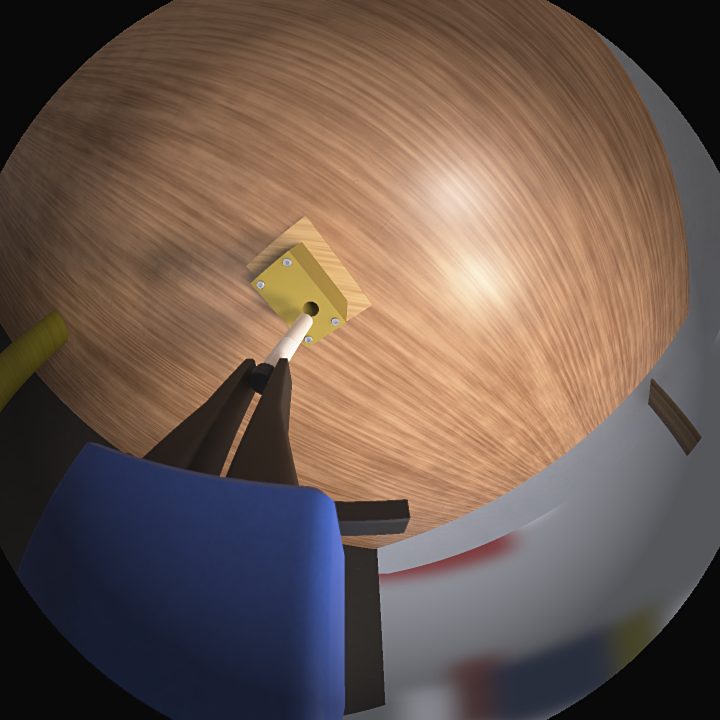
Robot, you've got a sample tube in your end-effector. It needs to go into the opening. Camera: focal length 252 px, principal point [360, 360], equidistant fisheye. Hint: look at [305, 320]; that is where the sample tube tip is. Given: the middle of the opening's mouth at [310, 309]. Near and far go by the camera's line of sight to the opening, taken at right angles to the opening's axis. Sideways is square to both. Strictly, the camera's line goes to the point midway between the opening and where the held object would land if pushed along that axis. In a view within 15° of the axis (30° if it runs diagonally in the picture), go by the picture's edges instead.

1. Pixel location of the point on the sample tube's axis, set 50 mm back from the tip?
[274, 364]
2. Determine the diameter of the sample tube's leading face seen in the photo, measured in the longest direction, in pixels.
14 px
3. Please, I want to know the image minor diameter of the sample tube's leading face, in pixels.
12 px
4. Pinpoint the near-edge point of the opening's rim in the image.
[313, 302]
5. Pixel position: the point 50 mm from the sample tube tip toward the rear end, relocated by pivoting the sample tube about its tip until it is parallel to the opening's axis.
[287, 366]
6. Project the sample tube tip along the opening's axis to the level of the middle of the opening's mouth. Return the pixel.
[309, 309]
